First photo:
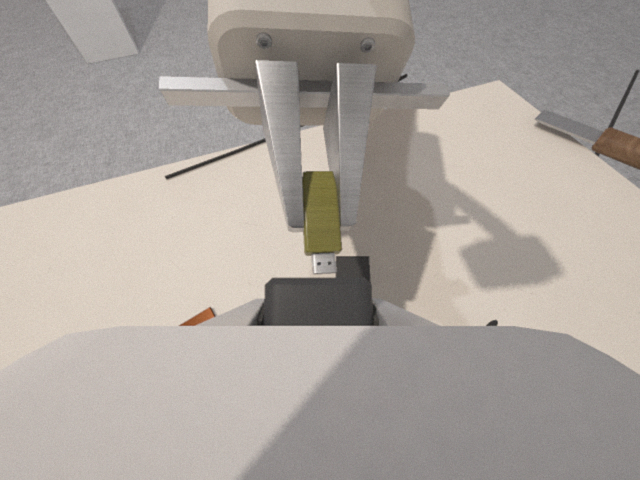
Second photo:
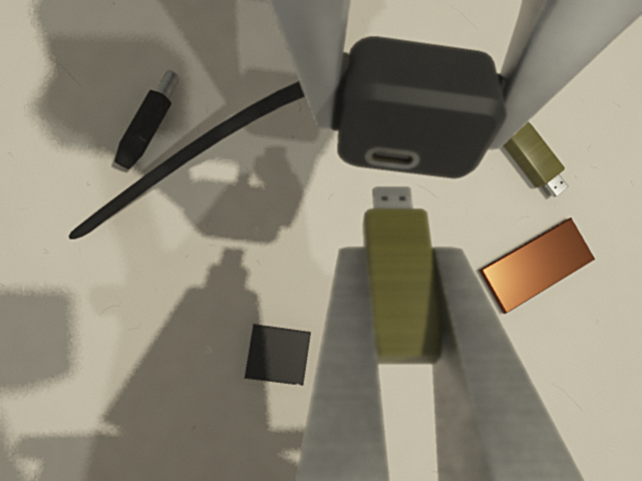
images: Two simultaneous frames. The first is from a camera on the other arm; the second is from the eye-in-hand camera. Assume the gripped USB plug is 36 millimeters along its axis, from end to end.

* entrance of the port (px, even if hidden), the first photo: x=330, y=278
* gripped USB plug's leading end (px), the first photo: x=324, y=273
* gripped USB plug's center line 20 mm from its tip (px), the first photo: x=320, y=217
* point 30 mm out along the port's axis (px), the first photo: x=329, y=186
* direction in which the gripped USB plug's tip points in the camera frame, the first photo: [0.07, 0.97, -0.22]
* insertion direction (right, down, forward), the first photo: [0.00, 0.99, -0.15]
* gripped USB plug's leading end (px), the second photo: x=391, y=188
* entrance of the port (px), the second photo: x=392, y=158
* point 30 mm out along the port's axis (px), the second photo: x=397, y=291
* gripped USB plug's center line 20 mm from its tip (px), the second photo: x=399, y=274
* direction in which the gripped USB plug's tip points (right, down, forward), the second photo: [0.00, -0.88, 0.48]
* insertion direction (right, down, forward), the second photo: [0.06, -0.83, 0.55]
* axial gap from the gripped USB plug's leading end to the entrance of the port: 2 mm
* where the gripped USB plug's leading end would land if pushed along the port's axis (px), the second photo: x=391, y=182
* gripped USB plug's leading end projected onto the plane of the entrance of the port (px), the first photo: x=324, y=279
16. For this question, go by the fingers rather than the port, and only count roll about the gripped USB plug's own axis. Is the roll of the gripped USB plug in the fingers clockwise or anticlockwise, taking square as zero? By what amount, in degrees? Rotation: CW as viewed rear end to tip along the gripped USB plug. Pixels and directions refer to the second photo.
0.0°
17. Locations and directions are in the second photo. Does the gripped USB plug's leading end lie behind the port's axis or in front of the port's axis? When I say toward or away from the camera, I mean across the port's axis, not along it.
behind
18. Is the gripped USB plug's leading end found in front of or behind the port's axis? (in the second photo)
behind
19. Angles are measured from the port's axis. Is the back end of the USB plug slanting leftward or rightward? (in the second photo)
It slants rightward.
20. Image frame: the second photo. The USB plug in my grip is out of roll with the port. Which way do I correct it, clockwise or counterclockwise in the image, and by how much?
Clockwise, by 6.3°.
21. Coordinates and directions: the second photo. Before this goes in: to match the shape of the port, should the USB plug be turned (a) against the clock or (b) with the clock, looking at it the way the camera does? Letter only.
b
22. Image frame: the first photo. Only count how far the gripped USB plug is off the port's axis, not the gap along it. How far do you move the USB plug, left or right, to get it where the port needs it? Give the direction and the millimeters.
2 mm right
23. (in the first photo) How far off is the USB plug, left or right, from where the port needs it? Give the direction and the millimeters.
2 mm left
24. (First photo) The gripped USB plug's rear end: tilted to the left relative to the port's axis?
yes
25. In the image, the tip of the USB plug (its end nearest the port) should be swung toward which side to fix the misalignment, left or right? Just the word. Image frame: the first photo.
left
